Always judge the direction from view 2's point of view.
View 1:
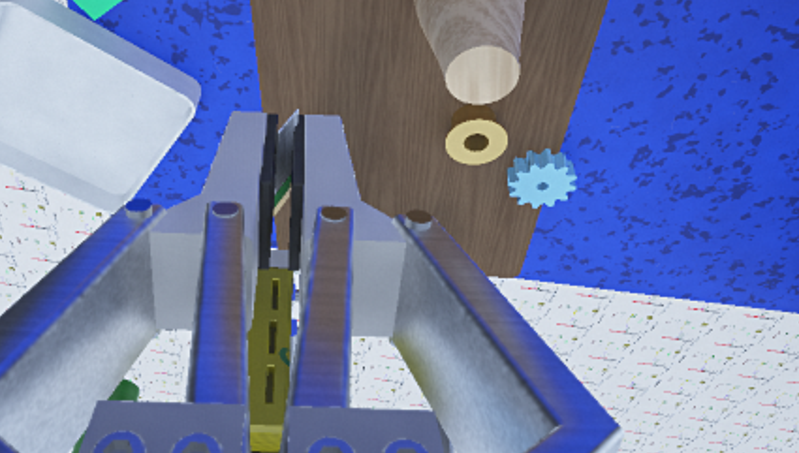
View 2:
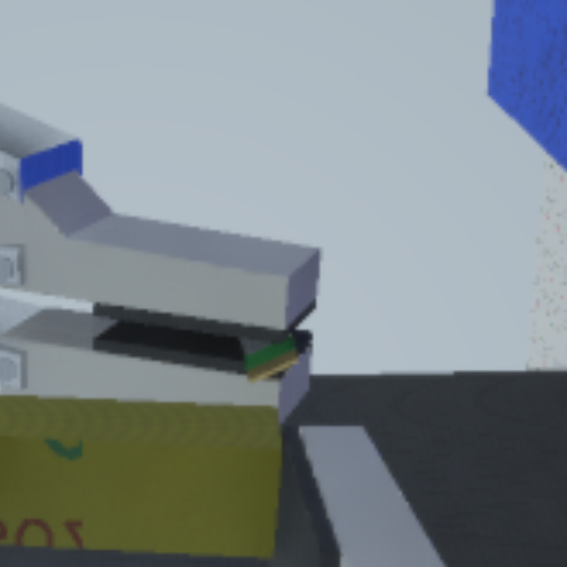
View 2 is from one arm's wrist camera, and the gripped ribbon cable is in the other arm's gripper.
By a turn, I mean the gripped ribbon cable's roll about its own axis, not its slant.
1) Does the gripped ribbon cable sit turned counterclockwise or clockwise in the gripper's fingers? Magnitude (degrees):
28° counterclockwise
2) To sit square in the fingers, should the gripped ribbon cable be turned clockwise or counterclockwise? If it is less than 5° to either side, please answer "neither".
clockwise
